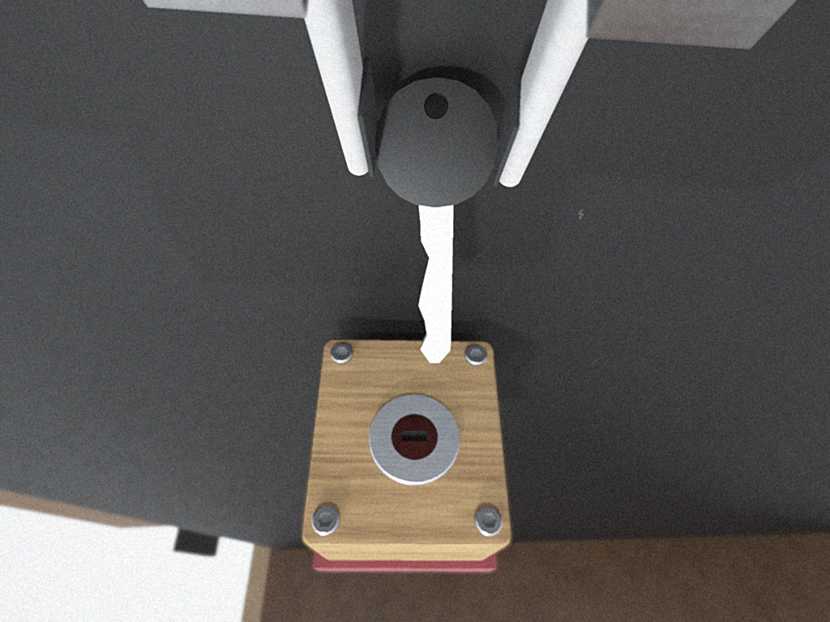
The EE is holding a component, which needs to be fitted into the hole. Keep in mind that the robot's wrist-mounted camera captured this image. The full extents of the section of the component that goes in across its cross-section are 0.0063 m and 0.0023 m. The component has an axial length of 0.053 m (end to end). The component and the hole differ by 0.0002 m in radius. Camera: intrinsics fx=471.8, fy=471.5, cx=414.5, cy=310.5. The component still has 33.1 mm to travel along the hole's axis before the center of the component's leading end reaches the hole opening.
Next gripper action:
Swing the component's rear end 6 degrees right and 32 degrees toward the camera, pivoting on its tip. Twist it 4 degrees counterclockwise, as seen from its rear end. Shift the component 3 mm left and 6 mm toward the camera. Then slide it straight in.

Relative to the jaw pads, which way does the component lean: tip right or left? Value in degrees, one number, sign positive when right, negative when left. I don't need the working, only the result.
4
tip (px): (434, 359)
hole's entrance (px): (414, 436)
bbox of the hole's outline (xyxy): [401, 431, 427, 441]
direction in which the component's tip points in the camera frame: [0.01, 0.91, 0.42]
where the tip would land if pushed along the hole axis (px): (426, 415)
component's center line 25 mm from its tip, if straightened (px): (444, 291)
